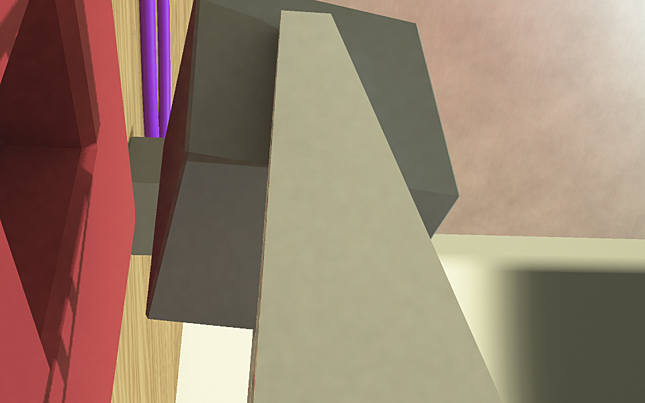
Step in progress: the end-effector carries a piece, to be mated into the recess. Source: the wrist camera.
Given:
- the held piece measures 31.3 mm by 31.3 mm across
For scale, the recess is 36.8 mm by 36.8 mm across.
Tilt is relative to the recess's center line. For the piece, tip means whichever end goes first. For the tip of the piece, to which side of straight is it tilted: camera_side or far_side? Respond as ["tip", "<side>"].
["tip", "camera_side"]

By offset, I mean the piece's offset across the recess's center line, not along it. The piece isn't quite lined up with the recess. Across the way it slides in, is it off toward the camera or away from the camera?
away

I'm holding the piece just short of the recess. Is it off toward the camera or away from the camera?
It's off away from the camera.

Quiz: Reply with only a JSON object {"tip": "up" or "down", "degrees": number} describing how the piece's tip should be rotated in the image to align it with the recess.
{"tip": "down", "degrees": 7}

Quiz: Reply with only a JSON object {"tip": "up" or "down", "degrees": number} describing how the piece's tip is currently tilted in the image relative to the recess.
{"tip": "up", "degrees": 7}

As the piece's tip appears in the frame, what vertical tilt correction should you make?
Tip tilted down

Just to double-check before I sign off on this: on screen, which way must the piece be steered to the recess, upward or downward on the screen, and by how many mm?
Downward, 0.8 mm

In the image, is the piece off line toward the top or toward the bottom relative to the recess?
Toward the top

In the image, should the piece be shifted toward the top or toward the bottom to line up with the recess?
Toward the bottom
